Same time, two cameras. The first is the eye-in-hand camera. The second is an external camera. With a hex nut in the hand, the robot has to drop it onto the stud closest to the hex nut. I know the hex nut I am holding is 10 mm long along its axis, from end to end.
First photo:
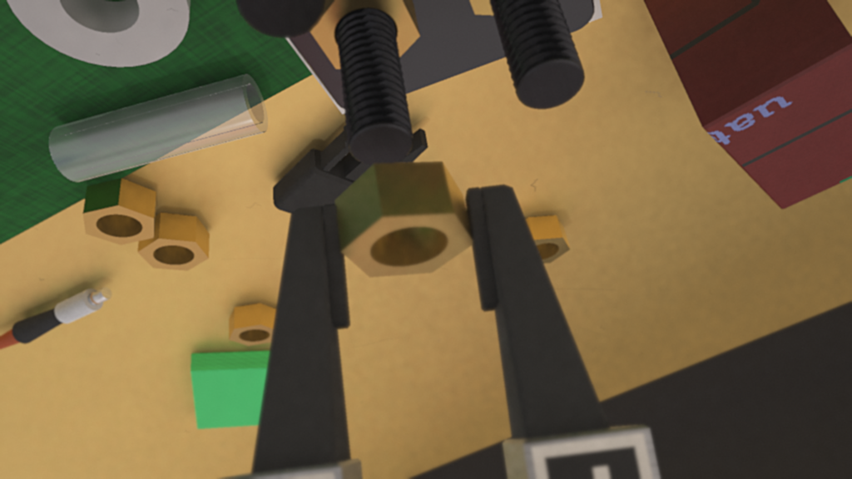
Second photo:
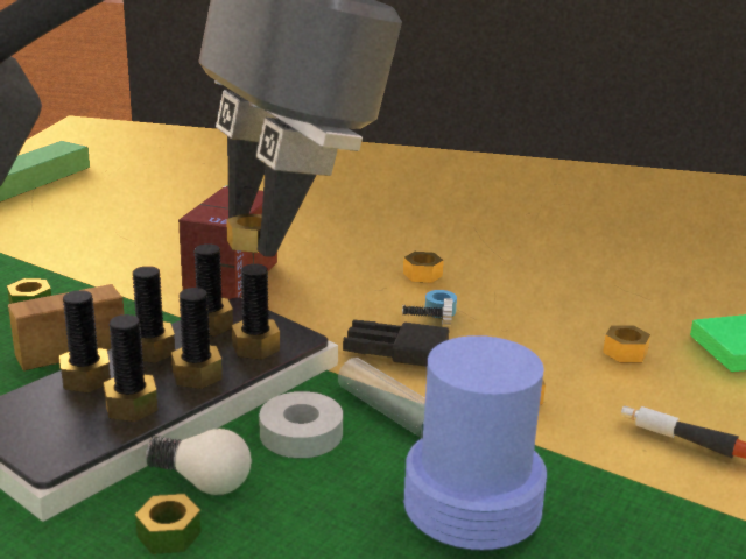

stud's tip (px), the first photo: (381, 146)
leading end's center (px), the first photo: (399, 195)
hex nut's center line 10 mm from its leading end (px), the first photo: (409, 246)
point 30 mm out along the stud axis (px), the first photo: (402, 296)
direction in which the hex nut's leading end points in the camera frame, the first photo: [-0.17, -0.86, 0.48]
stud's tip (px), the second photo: (254, 268)
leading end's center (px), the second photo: (251, 243)
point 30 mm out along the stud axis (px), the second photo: (253, 204)
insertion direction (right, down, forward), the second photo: [-0.03, 0.91, 0.42]
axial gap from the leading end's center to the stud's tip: 11.1 mm
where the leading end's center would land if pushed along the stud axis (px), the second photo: (252, 267)
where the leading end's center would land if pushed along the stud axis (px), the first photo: (392, 145)

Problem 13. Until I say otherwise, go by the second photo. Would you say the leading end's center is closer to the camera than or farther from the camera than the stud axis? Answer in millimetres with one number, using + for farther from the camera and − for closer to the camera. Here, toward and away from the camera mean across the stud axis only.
1.8

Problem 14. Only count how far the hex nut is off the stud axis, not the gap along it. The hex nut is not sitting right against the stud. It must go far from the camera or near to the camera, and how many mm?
Near to the camera, by 1.8 mm.

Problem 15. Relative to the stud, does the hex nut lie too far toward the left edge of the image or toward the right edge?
It lies too far toward the left edge.

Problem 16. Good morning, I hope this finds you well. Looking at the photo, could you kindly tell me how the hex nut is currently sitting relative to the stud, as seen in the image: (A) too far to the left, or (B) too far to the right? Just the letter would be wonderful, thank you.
A

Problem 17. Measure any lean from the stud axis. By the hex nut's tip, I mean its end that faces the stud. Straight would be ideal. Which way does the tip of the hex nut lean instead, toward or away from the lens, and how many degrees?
Toward the lens, 2°
